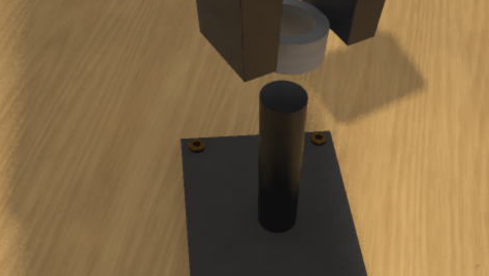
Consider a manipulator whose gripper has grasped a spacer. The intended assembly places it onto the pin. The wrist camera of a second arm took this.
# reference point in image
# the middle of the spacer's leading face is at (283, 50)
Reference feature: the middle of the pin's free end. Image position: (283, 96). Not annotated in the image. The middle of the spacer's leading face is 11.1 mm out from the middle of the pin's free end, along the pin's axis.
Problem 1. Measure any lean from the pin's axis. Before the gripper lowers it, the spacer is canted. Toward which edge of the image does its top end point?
Right
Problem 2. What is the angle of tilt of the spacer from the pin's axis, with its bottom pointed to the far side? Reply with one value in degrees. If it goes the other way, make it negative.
-5
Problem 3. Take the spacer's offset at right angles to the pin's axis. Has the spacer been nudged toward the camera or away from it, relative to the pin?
Away from it
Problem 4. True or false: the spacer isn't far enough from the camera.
False
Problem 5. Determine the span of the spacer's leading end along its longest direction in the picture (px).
84
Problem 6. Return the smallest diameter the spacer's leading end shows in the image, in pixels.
46
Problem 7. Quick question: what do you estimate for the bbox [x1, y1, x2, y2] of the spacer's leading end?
[241, 27, 323, 75]
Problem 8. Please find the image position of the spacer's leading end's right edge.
(324, 56)
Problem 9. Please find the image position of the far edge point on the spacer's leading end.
(284, 27)
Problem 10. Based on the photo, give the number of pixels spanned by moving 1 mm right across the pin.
3.9
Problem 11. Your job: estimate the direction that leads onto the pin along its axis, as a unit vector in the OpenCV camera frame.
[-0.11, 0.55, 0.83]
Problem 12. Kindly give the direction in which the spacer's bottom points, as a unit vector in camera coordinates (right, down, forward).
[-0.17, 0.61, 0.78]
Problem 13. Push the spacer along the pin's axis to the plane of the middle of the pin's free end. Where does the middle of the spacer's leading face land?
(281, 86)
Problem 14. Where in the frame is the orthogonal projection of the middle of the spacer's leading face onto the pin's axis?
(285, 60)
